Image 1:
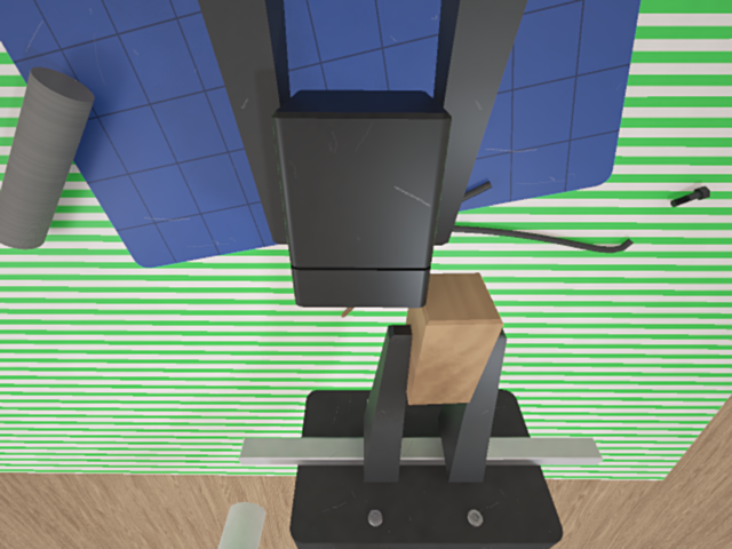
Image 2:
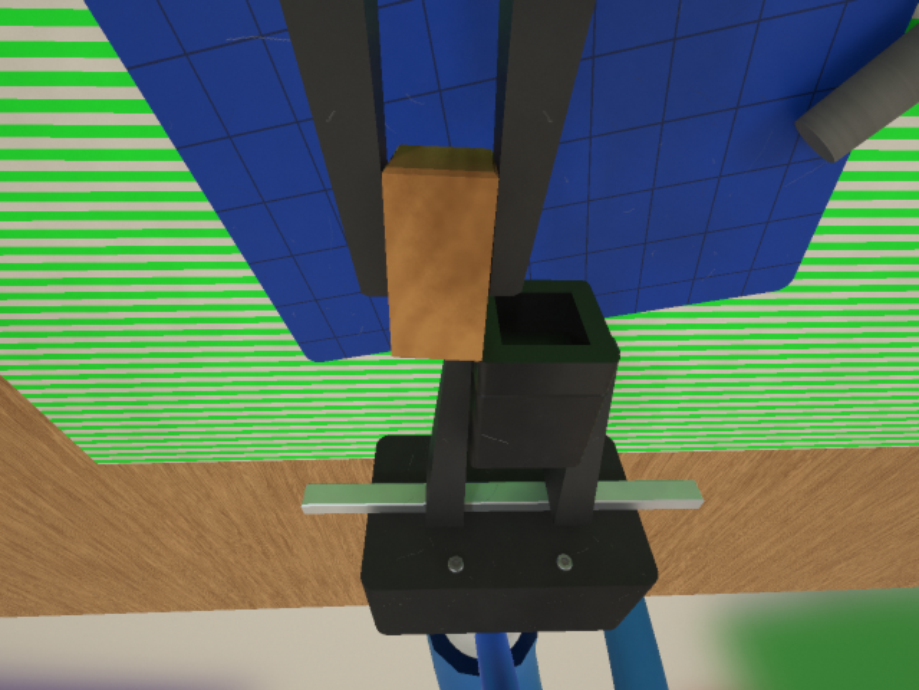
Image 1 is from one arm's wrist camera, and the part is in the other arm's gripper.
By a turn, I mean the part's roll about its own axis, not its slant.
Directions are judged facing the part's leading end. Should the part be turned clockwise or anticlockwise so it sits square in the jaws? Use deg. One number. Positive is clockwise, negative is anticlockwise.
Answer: 3

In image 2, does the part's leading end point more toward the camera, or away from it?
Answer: Away
